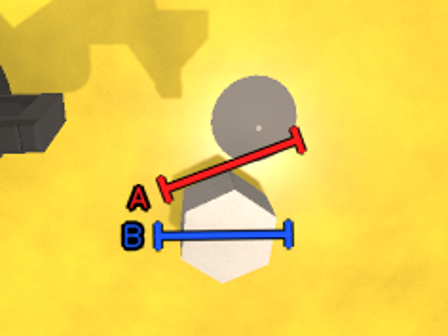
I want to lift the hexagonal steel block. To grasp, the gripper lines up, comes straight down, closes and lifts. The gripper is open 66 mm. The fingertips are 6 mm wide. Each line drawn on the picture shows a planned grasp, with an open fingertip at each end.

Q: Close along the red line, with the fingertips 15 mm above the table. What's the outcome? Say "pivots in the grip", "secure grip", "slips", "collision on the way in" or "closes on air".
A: closes on air
